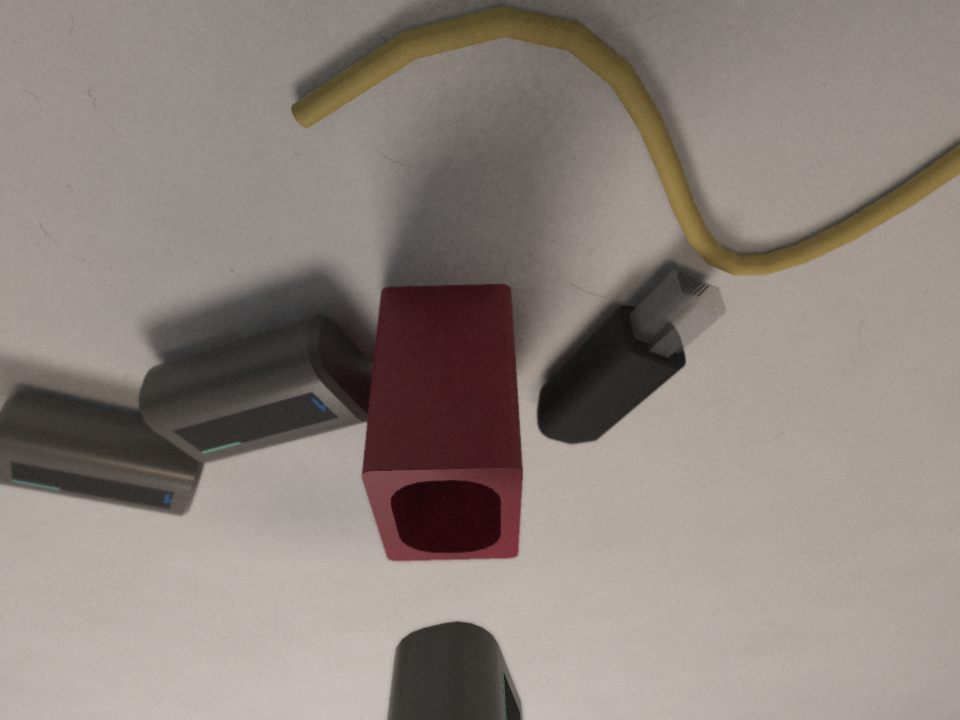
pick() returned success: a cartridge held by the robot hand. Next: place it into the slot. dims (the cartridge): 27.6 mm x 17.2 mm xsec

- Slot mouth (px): (448, 519)
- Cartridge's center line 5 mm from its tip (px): (459, 702)
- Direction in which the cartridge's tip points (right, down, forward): [-0.02, -0.43, 0.90]
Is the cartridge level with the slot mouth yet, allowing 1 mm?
No
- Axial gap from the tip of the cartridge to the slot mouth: 27 mm
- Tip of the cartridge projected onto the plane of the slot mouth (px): (460, 523)
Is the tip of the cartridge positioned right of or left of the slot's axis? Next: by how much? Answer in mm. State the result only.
Right, 2 mm
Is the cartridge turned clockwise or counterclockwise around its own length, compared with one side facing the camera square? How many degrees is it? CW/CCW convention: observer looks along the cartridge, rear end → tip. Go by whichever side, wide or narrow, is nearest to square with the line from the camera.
Counterclockwise, 17.9 degrees
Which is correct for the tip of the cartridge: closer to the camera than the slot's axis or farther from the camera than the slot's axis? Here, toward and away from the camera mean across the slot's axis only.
Farther
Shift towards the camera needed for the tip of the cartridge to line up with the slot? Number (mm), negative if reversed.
2
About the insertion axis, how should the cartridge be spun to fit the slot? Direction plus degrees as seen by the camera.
CW 15.0°
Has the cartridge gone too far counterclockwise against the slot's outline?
Yes
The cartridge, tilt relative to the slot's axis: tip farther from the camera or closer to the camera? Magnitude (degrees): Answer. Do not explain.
Farther, 25.6 degrees
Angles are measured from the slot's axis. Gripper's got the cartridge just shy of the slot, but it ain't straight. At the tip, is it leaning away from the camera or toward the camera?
Away
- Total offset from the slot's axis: 3 mm
